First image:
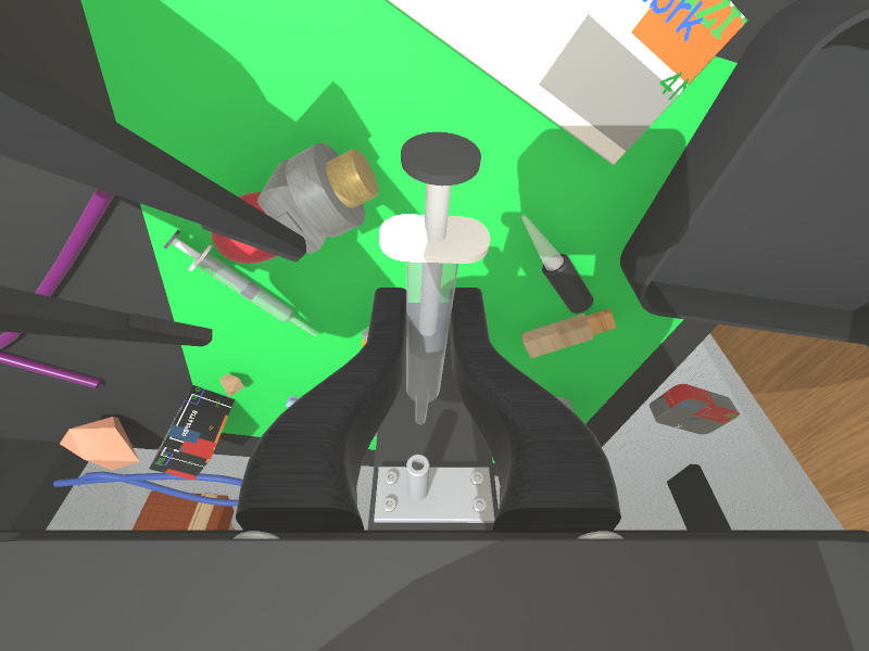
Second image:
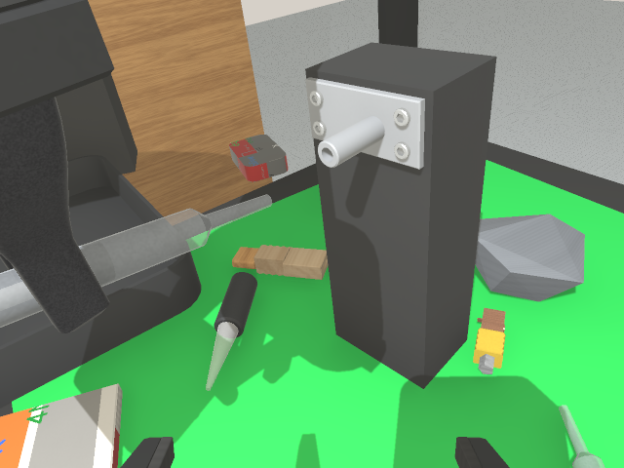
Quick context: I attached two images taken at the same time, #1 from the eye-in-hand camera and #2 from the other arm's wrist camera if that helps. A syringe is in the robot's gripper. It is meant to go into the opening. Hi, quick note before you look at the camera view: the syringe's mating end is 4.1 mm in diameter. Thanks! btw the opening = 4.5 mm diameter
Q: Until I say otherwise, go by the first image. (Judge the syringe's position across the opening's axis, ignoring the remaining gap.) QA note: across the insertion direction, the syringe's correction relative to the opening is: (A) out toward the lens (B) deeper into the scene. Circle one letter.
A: A
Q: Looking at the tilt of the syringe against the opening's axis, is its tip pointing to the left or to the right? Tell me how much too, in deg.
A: Left, 2°
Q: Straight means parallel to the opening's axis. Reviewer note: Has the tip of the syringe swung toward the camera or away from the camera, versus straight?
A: The tip has swung 8° away from the camera.
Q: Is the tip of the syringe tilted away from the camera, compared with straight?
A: Yes
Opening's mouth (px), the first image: (417, 464)
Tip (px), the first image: (420, 420)
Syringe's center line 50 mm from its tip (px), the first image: (427, 329)
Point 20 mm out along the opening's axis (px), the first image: (417, 435)
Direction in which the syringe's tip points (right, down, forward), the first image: [-0.05, 0.60, 0.80]
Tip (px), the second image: (268, 200)
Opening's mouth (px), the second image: (327, 155)
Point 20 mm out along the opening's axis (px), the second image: (275, 183)
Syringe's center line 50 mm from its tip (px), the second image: (76, 271)
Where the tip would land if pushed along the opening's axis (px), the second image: (326, 166)
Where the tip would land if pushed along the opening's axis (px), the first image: (420, 454)
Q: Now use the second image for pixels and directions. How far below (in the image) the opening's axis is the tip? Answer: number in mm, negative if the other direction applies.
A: 2.8
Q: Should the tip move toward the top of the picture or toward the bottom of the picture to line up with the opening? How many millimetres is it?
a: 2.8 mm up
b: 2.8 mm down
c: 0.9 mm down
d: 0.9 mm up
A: a
